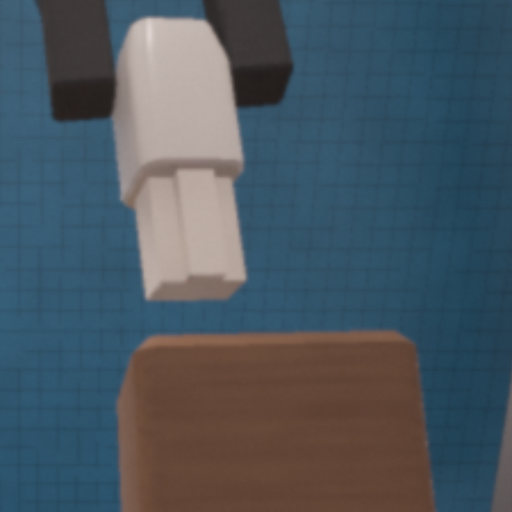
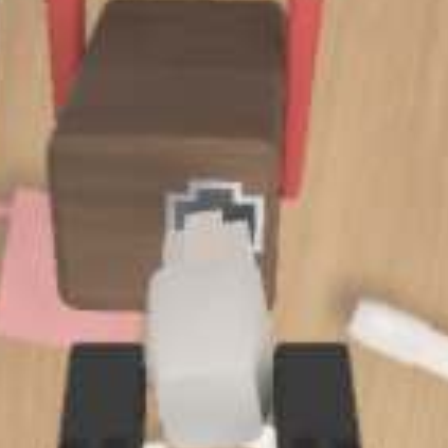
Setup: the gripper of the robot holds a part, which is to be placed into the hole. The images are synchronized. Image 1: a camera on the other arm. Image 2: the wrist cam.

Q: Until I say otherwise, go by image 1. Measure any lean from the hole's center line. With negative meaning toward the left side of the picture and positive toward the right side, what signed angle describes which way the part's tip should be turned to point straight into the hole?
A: -4°
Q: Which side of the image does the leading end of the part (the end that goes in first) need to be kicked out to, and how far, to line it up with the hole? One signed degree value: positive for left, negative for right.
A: 4°
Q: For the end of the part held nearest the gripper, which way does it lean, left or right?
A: left
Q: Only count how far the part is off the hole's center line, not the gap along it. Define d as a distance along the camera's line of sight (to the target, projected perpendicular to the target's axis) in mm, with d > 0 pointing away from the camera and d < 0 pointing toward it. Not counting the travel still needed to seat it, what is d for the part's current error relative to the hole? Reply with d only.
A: -1
